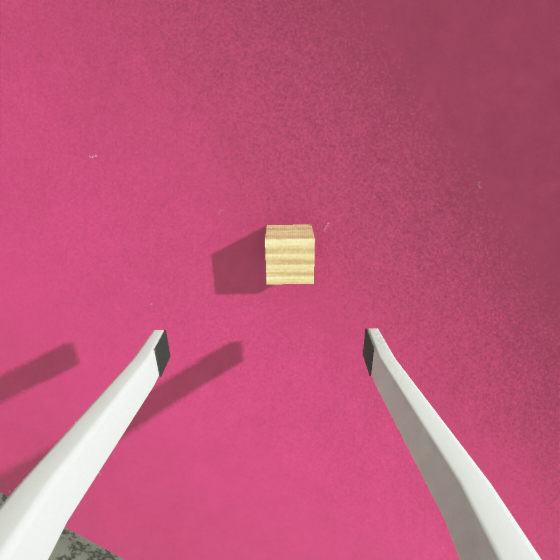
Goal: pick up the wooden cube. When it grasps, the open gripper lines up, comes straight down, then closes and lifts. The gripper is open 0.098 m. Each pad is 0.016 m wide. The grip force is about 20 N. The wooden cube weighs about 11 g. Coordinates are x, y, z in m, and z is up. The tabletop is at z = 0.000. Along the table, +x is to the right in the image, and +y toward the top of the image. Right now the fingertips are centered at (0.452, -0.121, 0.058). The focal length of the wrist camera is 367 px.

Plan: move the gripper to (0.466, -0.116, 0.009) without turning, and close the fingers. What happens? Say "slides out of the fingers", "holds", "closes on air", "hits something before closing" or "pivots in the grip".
closes on air
